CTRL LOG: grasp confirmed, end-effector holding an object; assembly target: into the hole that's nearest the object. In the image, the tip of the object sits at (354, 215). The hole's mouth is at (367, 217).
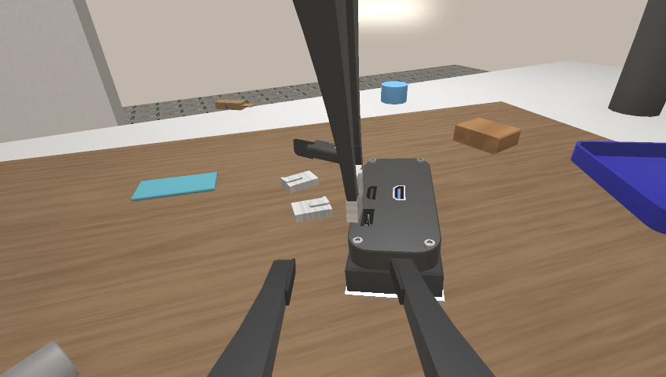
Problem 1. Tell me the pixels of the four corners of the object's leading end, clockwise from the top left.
(351, 208), (362, 208), (358, 223), (346, 222)
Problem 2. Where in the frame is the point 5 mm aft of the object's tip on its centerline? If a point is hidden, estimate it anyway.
(354, 206)
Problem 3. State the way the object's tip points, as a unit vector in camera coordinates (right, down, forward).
[0.06, 0.92, 0.40]
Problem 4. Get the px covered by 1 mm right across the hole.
2.0
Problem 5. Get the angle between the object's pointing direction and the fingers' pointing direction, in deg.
12
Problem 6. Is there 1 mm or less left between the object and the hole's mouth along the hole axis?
Yes
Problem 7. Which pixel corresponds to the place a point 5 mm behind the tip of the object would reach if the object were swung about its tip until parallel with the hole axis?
(354, 207)
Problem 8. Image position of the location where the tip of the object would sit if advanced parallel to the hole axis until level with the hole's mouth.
(354, 217)
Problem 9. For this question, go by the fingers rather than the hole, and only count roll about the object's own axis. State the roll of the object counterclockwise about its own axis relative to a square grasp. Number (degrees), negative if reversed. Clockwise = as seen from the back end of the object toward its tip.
-2
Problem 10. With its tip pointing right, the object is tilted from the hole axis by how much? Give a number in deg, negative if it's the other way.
-2
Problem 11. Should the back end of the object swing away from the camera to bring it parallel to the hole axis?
No
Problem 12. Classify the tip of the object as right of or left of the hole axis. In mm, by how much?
6 mm left
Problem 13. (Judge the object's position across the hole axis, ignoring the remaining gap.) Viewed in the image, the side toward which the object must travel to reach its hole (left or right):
Right
